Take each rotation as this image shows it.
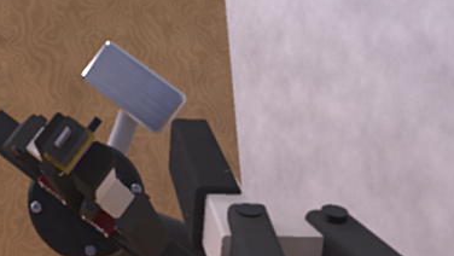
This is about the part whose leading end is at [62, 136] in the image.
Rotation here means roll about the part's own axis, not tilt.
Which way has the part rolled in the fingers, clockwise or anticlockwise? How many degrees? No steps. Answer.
clockwise, 0.1°
